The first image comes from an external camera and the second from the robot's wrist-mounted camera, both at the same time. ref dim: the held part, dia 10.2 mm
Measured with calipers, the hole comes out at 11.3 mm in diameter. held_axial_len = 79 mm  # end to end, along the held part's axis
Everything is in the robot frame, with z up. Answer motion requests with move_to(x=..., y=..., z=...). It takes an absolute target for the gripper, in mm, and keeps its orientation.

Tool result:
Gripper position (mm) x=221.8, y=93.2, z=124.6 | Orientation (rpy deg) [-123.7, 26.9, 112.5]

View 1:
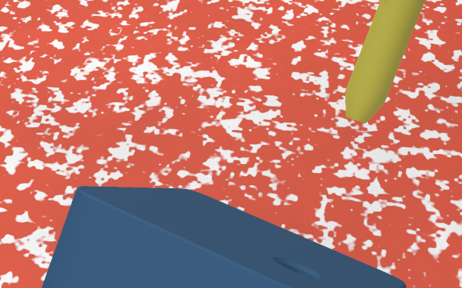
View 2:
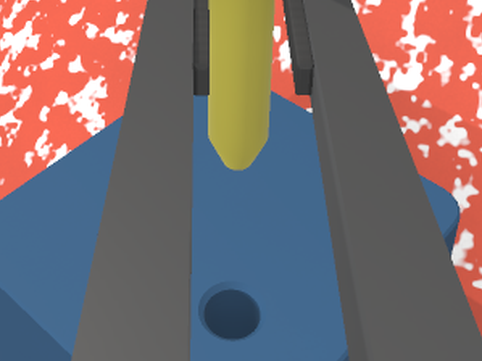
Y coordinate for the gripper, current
93.2 mm
